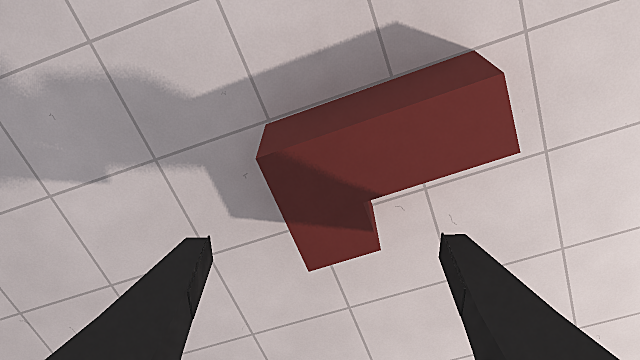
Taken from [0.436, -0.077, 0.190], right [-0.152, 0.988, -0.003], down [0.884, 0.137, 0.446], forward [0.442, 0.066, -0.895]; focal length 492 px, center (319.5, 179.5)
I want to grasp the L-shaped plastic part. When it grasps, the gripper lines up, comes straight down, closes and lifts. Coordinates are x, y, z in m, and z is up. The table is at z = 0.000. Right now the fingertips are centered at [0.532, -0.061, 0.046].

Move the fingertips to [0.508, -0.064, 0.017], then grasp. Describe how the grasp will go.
A finger hits the L-shaped plastic part on the way in.

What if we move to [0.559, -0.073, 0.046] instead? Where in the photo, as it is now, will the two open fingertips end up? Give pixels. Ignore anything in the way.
[173, 302] and [388, 299]

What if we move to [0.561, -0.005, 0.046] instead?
[352, 326] and [561, 324]
